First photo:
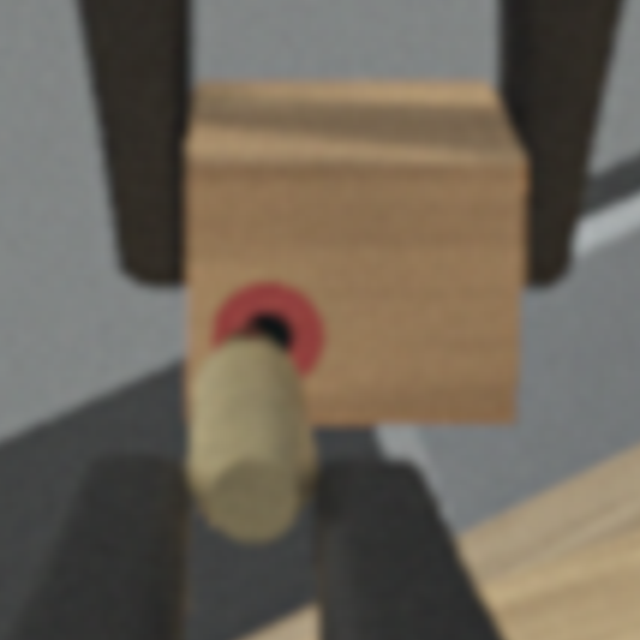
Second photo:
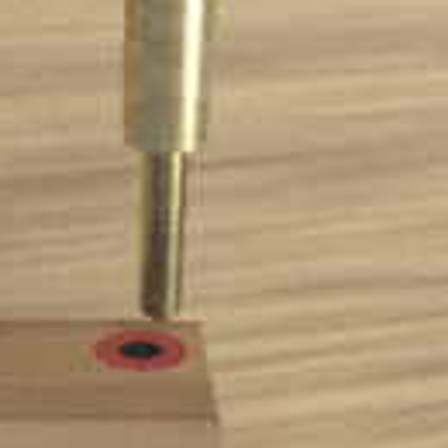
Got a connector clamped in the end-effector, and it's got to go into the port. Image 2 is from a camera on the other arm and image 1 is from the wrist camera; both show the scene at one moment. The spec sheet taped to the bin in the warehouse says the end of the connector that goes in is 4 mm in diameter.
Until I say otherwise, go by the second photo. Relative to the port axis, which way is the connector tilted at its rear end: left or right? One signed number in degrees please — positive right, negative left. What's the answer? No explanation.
0
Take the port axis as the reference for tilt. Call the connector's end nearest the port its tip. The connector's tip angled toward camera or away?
away
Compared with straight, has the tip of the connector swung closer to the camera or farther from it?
farther
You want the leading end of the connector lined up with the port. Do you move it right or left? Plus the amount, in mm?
Left, 1.6 mm
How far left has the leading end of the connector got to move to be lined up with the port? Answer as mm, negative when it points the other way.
+1.6
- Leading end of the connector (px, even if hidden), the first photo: (247, 350)
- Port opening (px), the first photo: (268, 336)
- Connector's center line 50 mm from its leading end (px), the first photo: (253, 498)
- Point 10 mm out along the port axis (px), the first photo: (268, 377)
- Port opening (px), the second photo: (141, 350)
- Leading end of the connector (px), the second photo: (159, 313)
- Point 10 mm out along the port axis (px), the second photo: (143, 250)
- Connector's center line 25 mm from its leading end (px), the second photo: (168, 56)
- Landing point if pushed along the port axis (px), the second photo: (158, 350)
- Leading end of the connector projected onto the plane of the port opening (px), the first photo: (247, 335)
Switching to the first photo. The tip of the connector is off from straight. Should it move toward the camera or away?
toward
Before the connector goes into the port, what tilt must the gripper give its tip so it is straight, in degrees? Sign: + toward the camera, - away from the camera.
+8°
